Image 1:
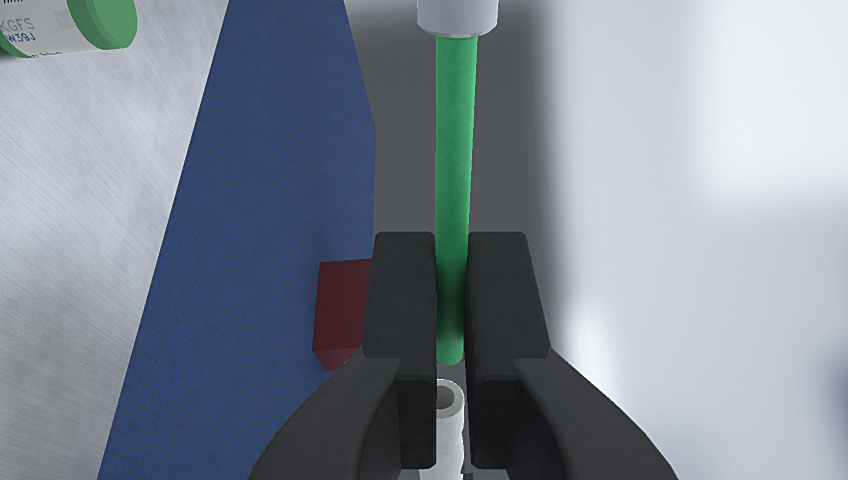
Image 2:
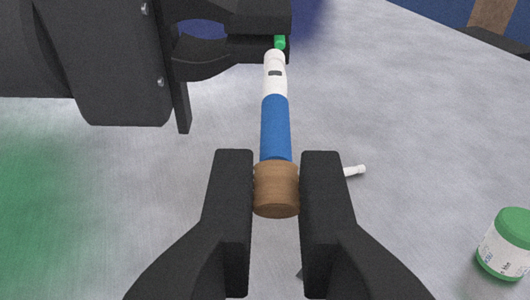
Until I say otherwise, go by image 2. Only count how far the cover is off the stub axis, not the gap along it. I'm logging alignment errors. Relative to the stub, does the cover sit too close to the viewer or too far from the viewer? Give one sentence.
It sits too far from the viewer.
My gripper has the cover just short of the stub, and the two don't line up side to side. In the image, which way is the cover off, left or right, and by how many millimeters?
Left, 2.6 mm
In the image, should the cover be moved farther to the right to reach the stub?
Yes
